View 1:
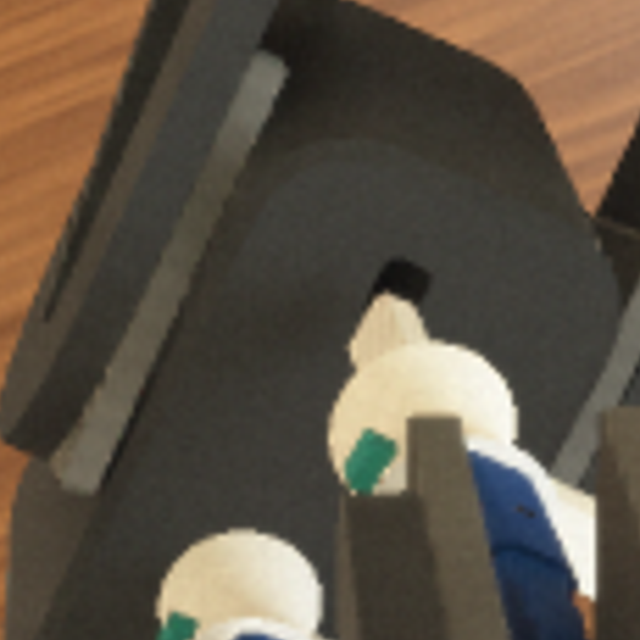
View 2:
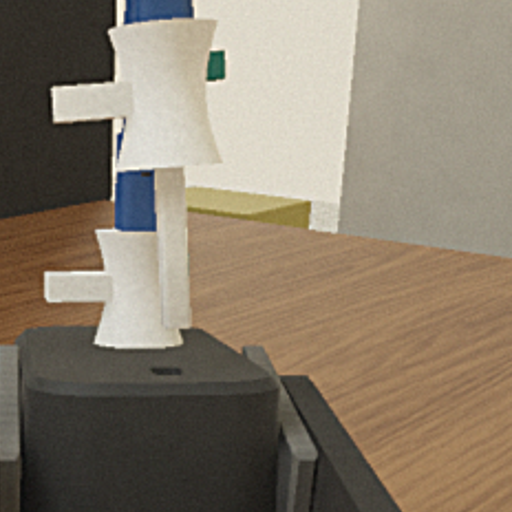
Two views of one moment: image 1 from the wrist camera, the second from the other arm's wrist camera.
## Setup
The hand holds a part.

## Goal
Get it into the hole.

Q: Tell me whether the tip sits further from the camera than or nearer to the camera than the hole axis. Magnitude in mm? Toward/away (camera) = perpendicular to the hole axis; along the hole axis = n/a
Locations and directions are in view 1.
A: 0.0 mm
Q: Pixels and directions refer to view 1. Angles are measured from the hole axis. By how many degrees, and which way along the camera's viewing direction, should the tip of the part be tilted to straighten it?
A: 2° away from the camera
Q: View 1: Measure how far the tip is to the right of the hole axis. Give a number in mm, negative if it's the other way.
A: -1.2
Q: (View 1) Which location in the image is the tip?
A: (381, 328)
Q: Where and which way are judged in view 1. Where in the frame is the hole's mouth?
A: (395, 298)
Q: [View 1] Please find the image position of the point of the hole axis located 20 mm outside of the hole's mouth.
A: (428, 423)
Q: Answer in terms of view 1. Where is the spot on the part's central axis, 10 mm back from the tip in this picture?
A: (407, 395)
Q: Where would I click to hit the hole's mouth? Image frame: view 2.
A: (166, 371)
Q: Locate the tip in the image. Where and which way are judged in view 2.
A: (176, 326)
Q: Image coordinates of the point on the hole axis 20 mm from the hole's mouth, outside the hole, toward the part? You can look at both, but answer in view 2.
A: (171, 157)
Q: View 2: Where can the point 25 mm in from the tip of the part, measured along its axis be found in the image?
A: (164, 55)
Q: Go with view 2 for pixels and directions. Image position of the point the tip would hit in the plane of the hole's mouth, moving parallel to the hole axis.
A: (175, 369)
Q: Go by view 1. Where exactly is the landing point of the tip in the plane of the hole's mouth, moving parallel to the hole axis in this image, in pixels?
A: (375, 304)
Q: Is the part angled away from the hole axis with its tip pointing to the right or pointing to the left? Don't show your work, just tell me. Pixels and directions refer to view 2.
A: Right
